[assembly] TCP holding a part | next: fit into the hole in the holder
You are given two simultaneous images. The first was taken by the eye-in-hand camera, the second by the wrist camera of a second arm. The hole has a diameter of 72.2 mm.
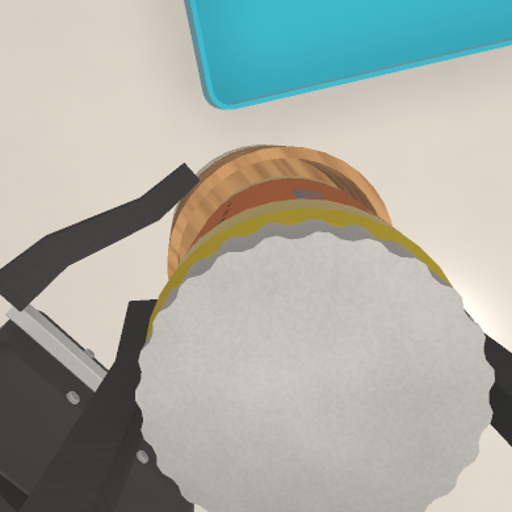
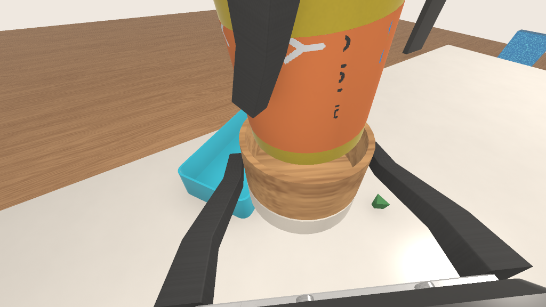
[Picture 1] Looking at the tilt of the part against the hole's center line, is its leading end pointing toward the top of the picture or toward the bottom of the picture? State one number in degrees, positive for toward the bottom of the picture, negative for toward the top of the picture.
0
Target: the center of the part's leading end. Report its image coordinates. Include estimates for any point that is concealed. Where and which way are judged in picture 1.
(286, 271)
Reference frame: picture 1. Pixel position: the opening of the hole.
(282, 266)
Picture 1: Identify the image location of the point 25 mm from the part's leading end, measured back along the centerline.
(289, 294)
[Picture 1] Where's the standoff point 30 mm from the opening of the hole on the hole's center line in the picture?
(302, 292)
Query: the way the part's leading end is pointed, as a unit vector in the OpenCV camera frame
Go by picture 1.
[0.10, -0.32, 0.94]
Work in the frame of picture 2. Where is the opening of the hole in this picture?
(304, 131)
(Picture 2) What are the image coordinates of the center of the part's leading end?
(305, 122)
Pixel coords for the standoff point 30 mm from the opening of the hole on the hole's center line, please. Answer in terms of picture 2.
(309, 83)
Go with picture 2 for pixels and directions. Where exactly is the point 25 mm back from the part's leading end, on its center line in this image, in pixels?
(305, 85)
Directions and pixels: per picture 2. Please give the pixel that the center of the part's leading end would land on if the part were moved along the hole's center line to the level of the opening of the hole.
(304, 131)
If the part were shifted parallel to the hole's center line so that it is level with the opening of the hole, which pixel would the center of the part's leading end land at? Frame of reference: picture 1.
(282, 266)
